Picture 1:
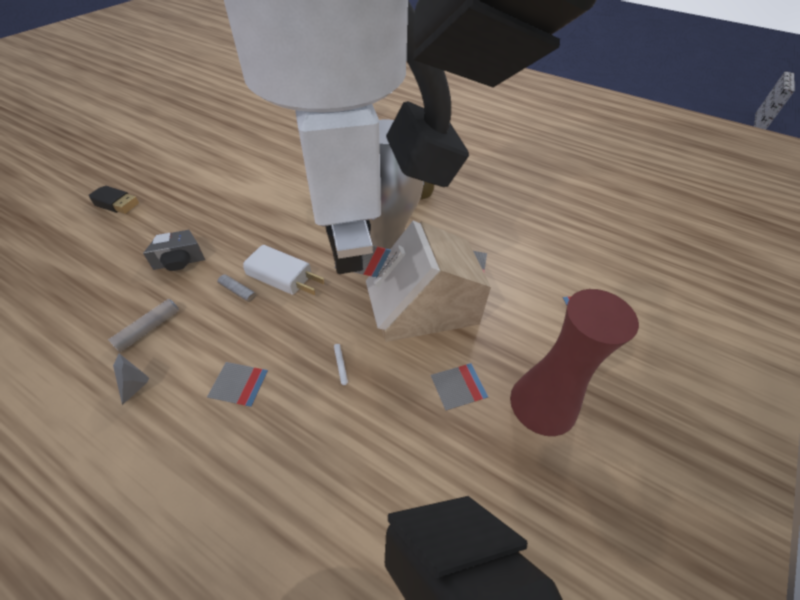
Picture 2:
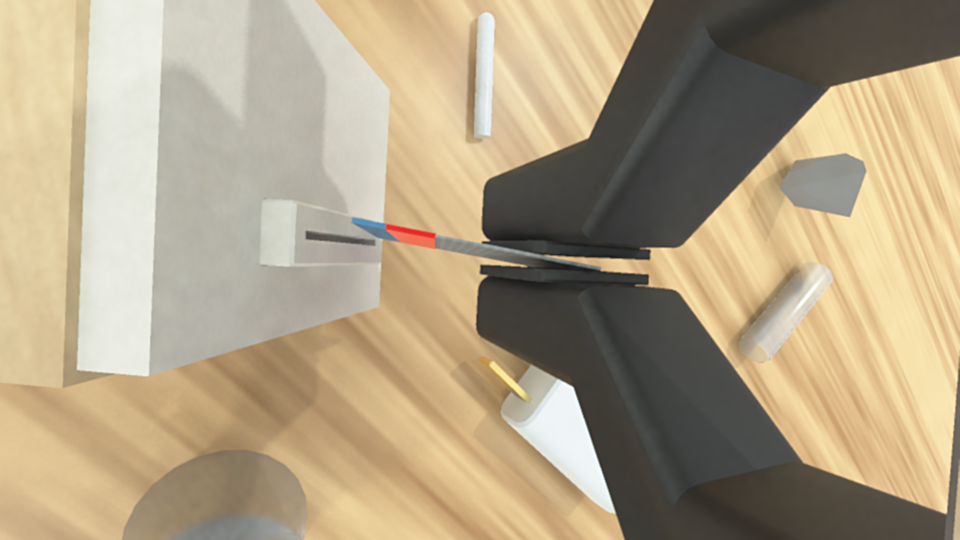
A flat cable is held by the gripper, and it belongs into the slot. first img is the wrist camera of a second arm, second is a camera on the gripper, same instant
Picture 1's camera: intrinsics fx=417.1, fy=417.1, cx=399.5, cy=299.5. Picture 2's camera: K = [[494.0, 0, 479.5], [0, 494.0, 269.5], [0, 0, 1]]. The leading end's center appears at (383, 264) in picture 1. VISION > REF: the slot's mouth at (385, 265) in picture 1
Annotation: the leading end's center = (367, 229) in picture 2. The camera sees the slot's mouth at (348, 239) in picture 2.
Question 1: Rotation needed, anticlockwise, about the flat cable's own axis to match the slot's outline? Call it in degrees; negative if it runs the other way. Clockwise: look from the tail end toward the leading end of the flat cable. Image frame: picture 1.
2.6
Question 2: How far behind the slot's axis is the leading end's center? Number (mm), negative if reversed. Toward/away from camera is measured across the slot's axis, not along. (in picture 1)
-2.3
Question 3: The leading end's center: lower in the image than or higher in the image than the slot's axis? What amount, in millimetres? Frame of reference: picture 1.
higher, 0.4 mm
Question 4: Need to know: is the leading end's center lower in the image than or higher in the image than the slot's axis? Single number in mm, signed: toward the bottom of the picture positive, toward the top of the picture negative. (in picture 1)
-0.4
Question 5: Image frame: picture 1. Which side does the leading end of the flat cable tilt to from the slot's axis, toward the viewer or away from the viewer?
toward
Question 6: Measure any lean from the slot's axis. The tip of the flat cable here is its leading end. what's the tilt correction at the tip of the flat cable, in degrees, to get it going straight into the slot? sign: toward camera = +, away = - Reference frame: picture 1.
-12.7°
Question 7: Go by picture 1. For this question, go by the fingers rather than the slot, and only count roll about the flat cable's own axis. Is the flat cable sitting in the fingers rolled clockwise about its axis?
yes
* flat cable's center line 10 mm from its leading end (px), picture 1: (369, 261)
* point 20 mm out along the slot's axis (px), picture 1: (361, 258)
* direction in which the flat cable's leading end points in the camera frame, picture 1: [0.91, 0.19, 0.36]
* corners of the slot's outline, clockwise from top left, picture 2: (307, 230), (377, 239), (376, 246), (306, 239)
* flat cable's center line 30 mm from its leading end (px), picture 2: (566, 268)
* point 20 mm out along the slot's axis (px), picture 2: (480, 246)
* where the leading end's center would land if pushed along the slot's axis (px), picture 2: (344, 228)
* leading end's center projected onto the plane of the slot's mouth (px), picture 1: (387, 265)
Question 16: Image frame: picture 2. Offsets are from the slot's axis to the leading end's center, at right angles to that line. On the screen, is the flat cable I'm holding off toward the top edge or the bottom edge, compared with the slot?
top
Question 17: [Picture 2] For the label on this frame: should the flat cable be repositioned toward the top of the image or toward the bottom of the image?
Bottom
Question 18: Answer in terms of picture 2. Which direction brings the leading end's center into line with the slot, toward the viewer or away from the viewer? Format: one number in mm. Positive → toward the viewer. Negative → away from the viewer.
-1.7
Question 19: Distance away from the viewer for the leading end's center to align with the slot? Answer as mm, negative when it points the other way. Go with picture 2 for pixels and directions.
1.7
